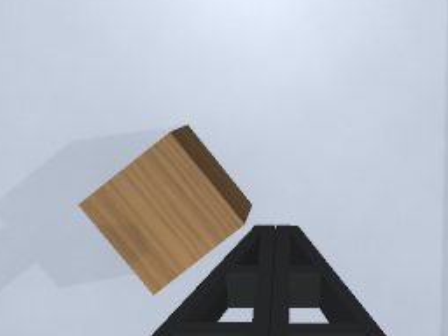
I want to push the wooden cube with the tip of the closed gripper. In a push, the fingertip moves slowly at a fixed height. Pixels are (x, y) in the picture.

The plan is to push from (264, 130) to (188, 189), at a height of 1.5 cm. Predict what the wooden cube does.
It slides along with almost no turn.
